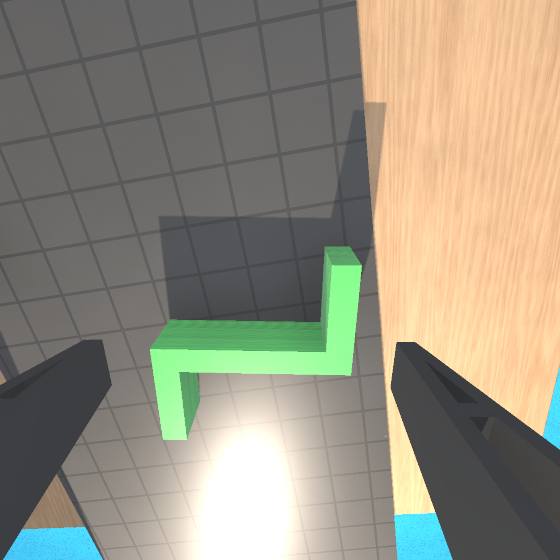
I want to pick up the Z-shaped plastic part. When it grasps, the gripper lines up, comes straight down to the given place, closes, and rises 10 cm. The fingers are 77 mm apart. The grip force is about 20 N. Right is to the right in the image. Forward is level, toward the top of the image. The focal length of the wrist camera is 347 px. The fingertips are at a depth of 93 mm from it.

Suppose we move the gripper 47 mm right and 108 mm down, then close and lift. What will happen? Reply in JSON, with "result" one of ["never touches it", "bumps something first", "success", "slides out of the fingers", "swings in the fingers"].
{"result": "success"}

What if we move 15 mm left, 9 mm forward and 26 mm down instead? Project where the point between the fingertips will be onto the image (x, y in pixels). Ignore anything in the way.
(209, 293)

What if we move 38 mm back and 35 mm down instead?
(261, 393)

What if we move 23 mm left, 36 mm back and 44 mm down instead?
(209, 373)

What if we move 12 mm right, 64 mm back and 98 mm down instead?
(289, 358)

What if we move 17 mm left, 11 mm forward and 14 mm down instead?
(196, 305)

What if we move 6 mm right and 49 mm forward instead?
(270, 173)

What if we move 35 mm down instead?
(259, 307)
